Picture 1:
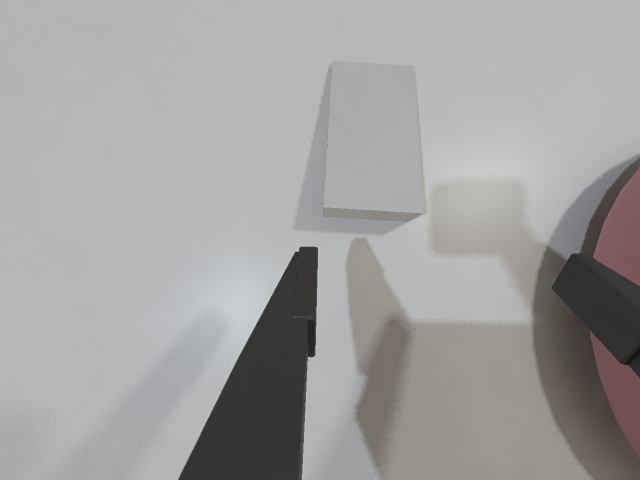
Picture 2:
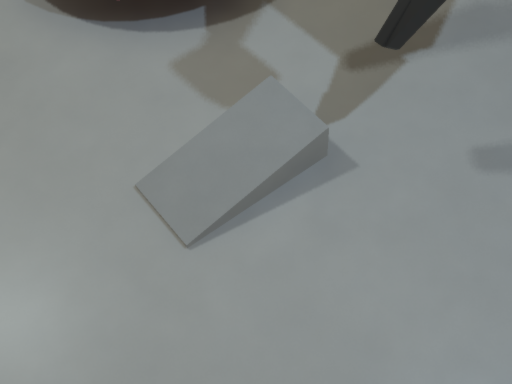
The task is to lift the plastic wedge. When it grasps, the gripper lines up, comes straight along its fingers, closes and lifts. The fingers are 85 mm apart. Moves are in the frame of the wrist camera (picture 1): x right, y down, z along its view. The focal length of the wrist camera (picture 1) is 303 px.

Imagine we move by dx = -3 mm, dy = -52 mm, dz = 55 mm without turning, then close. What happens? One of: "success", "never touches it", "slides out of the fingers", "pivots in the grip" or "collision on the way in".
success

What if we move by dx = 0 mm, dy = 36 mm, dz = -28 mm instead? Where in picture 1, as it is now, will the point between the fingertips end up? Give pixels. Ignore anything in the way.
(482, 417)

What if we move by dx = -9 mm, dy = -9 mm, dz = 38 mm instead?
(389, 240)
